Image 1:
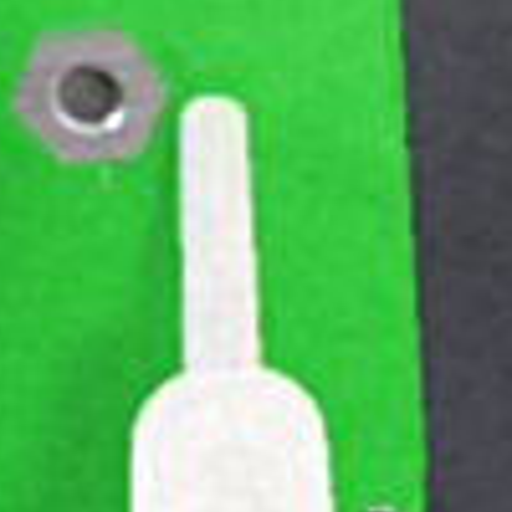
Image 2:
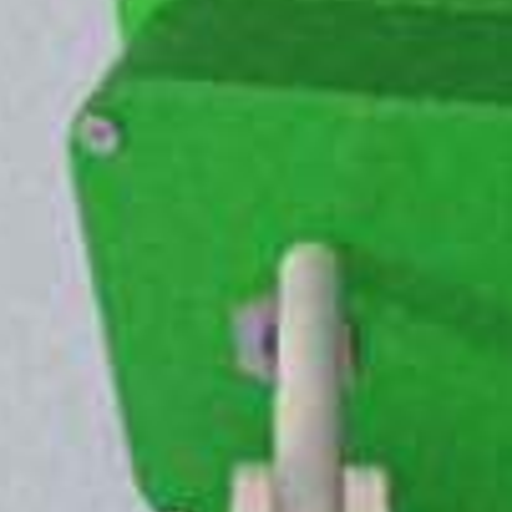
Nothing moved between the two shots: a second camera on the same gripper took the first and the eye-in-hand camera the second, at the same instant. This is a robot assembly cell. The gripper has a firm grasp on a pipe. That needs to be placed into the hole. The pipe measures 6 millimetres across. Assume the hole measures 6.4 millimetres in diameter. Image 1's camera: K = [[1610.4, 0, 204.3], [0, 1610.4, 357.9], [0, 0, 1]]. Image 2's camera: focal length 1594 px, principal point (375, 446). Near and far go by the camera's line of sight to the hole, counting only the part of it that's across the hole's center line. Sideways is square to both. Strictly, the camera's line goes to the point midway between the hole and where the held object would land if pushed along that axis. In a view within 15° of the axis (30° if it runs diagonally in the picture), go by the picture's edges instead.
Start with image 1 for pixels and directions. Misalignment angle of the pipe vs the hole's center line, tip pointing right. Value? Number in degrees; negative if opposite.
-5

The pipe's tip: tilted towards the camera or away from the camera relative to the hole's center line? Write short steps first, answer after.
Tip at (212, 121)
20 mm back along its center line: (218, 280)
If it were straight, that would be at (205, 233)
The difference has a component of 48.8 px away from the camera
At about 10.03 px/mm, that's 48.8 / 10.03 = 4.9 mm
Its back end leans asin(4.9 / 20) = 14° that way, so its tip points towards the camera
So: towards

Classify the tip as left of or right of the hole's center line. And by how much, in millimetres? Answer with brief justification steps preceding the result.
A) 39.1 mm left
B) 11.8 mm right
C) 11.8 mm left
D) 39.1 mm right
Tip at (212, 121), hole at (88, 97)
Gap along the axis ≈ 1.0 mm
Pushed straight in, it lands at (212, 116)
Its miss has a component of 125.8 px right
Scale that way ≈ 10.68 px/mm
Offset = 125.8 / 10.68 = 11.8 mm
So: B
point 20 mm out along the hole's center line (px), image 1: (66, 206)
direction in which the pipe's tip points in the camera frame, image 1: [-0.02, -0.77, 0.64]
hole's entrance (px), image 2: (292, 345)
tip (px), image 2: (311, 267)
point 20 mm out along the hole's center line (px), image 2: (237, 471)
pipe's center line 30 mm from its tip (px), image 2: (309, 462)
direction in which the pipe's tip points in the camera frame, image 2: [-0.03, -0.65, 0.76]
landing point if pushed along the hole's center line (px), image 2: (313, 262)

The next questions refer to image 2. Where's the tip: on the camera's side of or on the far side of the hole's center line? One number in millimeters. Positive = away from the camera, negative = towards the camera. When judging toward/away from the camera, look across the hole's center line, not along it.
-11.7

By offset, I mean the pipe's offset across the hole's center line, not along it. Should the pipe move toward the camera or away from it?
away

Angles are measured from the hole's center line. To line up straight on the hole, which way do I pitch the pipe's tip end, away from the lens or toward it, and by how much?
Toward the lens, 7°

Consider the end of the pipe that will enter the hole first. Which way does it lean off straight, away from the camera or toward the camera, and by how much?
Away from the camera, 7°
